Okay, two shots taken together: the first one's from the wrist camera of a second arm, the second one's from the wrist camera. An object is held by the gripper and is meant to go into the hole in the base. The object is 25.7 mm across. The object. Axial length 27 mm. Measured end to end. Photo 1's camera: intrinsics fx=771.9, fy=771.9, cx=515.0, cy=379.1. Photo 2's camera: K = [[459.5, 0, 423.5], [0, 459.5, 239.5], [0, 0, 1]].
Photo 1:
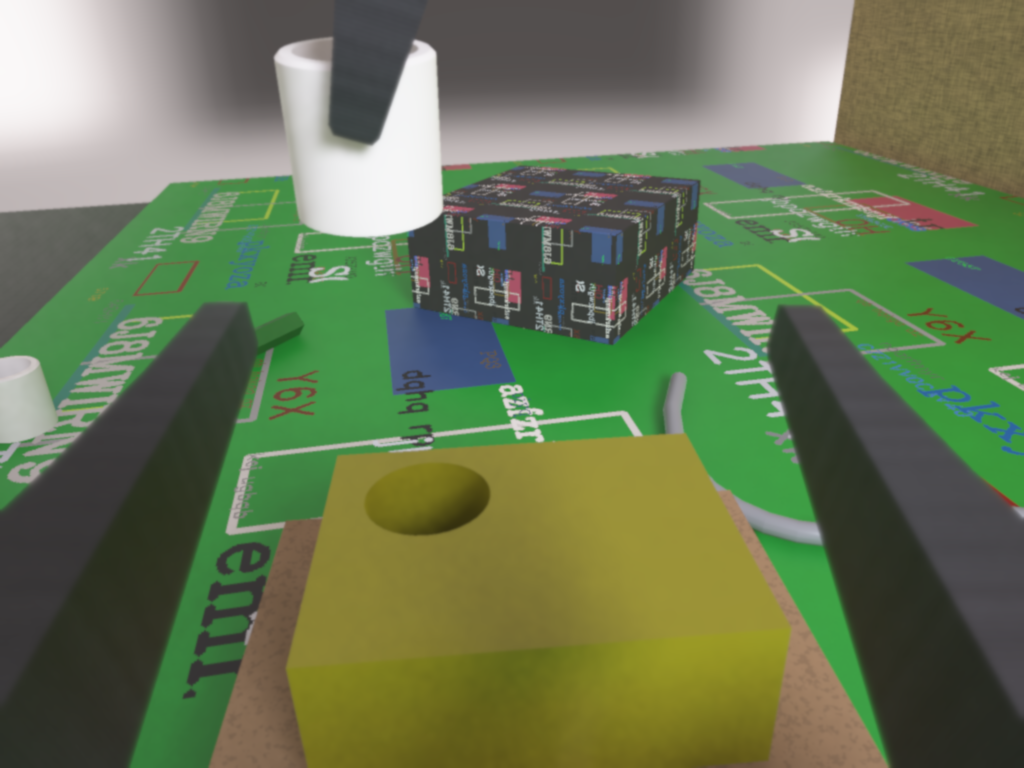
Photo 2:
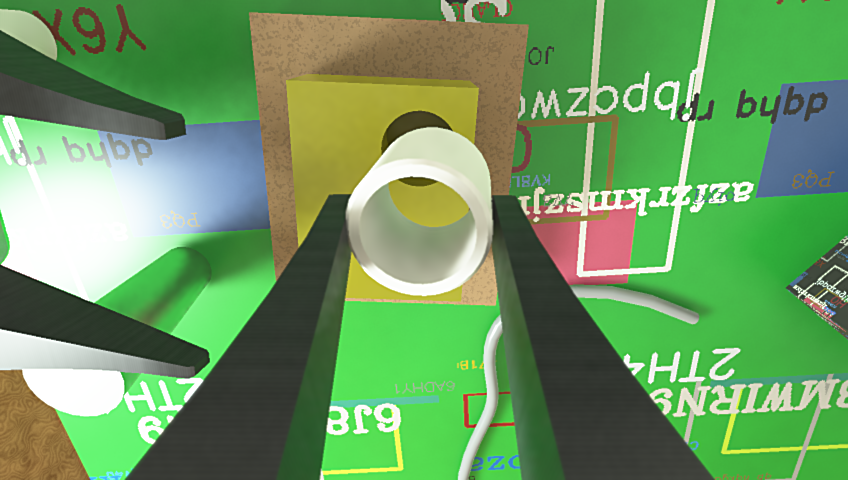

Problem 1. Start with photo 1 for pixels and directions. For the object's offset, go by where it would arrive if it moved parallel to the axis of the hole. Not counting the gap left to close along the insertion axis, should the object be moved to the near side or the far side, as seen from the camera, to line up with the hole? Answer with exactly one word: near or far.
near
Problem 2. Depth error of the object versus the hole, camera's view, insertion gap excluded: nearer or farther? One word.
farther
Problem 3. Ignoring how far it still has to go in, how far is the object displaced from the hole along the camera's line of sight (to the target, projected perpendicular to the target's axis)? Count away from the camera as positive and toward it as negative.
+3.7 mm
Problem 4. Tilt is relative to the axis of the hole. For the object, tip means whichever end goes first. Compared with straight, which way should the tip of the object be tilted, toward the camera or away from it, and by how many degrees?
Toward the camera, 7°
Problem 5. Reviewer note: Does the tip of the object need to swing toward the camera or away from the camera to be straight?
The tip needs to swing 7° toward the camera.
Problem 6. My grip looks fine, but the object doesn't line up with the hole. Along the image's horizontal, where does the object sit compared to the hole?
To the left of it.
